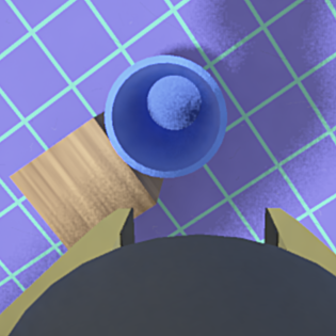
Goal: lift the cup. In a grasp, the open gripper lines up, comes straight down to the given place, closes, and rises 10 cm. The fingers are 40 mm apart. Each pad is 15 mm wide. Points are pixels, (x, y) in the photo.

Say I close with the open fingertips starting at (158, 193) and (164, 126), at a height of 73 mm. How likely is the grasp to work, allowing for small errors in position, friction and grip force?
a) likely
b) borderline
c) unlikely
a
